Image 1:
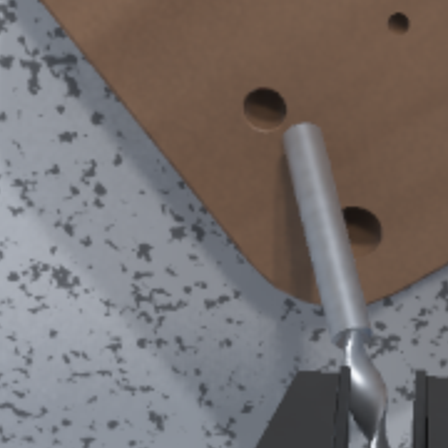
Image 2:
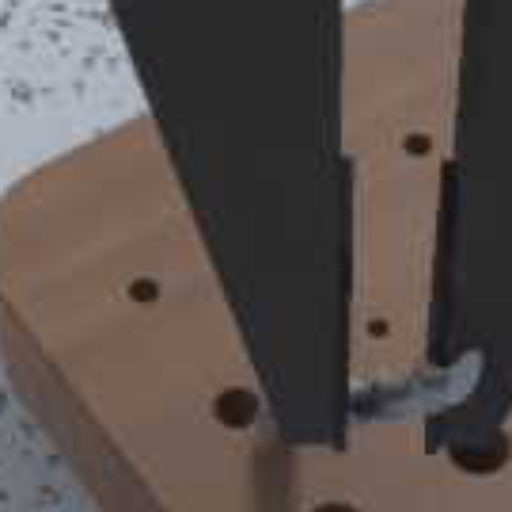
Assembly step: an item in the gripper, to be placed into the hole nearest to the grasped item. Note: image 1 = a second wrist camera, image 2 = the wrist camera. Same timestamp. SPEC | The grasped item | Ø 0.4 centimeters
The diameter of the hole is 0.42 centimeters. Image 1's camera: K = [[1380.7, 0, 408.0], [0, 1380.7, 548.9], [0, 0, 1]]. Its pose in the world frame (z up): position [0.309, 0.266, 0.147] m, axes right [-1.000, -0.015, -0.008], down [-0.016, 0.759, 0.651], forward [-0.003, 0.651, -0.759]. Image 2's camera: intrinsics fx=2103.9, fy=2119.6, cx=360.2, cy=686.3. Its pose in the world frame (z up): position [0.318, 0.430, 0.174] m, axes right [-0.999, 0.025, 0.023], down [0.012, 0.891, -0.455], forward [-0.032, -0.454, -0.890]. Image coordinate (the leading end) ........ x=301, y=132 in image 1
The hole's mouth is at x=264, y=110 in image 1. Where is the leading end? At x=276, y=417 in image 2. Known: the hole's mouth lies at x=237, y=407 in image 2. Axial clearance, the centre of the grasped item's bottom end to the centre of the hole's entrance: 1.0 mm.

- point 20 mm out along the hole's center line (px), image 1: x=244, y=204
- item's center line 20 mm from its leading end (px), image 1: x=345, y=311
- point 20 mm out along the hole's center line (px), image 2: x=229, y=266
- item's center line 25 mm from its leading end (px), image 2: x=353, y=401
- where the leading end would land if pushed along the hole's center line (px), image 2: x=276, y=423
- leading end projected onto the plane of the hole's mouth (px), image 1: x=301, y=128
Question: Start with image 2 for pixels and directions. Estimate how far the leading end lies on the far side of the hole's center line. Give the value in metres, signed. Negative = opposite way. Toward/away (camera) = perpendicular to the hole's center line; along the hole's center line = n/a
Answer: -0.0019
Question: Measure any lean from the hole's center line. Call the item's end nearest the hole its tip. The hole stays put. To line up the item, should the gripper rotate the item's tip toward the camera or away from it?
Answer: Rotate the tip 32° toward the camera.
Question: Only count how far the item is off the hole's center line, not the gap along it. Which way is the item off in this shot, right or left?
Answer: It's off to the right.
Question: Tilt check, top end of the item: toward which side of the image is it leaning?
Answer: Right
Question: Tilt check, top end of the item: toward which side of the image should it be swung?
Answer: Left
